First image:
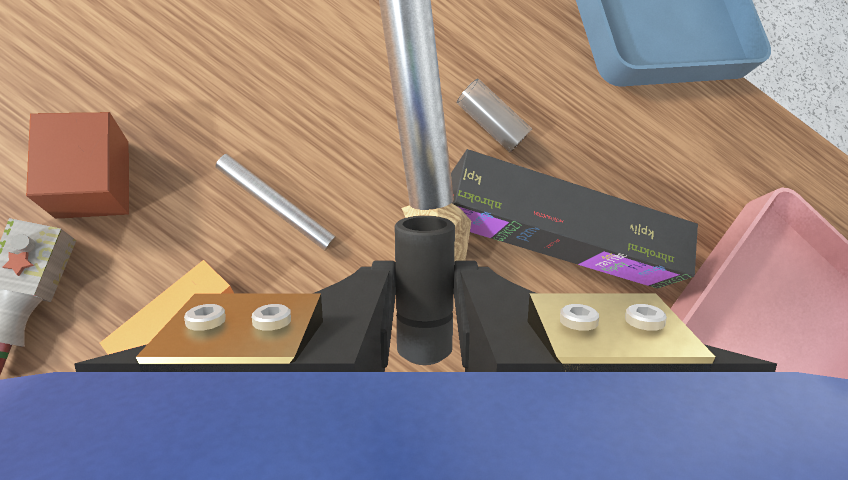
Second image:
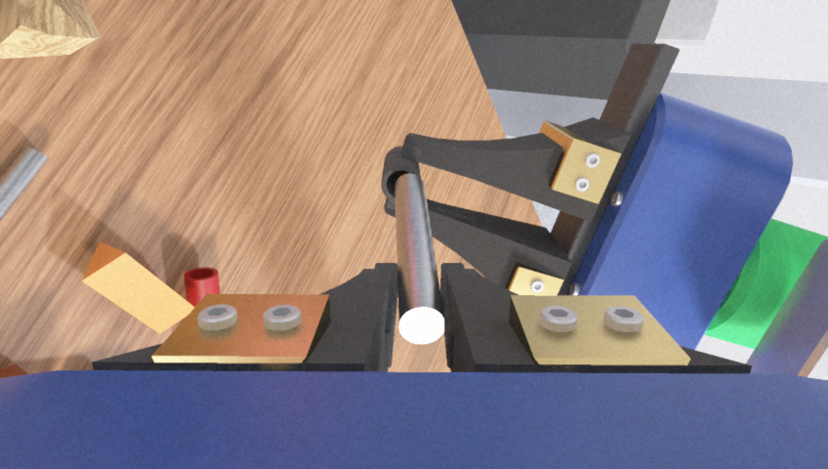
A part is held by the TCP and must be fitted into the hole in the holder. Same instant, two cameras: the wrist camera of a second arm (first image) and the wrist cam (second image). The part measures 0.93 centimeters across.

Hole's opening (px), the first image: [424, 223]
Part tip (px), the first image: [431, 201]
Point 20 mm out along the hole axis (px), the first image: [425, 130]
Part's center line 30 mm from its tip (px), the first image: [411, 51]
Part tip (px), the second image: [409, 187]
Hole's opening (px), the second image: [401, 184]
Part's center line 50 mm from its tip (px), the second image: [417, 275]
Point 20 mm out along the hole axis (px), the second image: [401, 203]
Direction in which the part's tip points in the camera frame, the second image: [-0.04, -0.48, 0.87]
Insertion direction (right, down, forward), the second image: [-0.02, -0.35, 0.94]
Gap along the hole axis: 6 mm
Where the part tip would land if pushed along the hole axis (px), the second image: [409, 182]
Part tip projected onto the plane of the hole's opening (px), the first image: [431, 227]
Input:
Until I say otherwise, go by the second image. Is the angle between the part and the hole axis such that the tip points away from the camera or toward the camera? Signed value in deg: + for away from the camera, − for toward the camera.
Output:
-8
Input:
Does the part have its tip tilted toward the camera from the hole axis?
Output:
Yes
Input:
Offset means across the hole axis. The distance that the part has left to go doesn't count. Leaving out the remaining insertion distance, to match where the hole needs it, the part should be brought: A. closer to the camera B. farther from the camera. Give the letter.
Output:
B
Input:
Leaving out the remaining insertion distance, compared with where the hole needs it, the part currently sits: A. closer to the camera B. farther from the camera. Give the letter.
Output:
A
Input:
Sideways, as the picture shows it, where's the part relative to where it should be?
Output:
Too far right
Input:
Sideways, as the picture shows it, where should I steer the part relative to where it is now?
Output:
Further left
